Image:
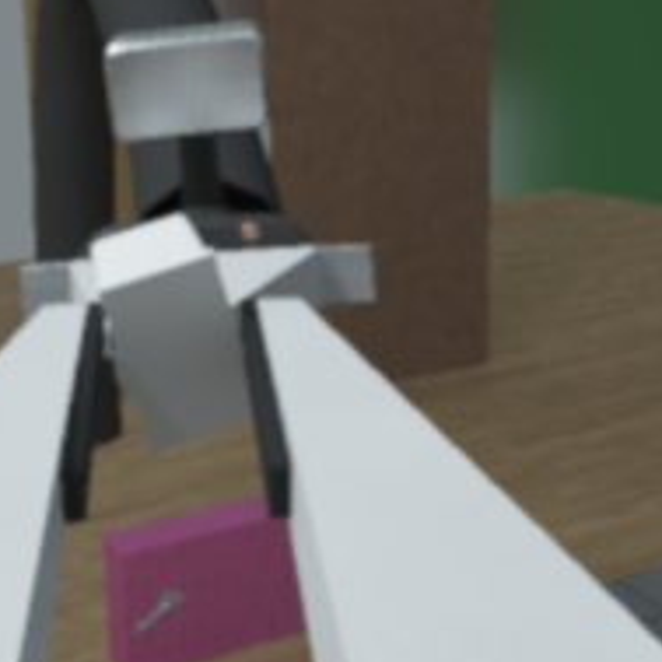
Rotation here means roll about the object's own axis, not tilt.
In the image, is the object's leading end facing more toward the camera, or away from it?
Away
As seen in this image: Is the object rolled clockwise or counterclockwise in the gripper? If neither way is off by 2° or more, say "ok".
Counterclockwise
